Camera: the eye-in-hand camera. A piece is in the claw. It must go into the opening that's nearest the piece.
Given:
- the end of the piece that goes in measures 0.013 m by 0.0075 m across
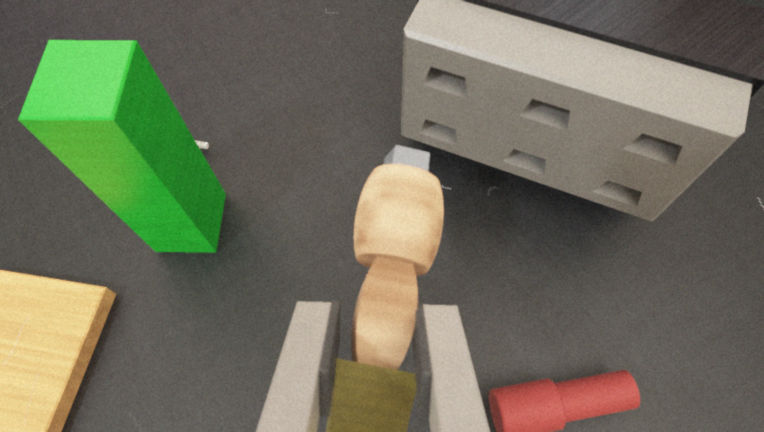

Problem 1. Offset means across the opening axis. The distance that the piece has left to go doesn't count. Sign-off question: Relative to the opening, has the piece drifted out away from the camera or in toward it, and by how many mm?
In toward the camera, 2 mm
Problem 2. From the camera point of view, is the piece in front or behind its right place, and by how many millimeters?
In front, 2 mm
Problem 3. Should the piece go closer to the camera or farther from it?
Farther
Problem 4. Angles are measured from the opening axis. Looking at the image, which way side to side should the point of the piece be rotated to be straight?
Right
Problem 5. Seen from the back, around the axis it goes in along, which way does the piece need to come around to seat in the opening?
Counterclockwise
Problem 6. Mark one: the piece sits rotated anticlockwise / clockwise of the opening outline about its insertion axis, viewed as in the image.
clockwise
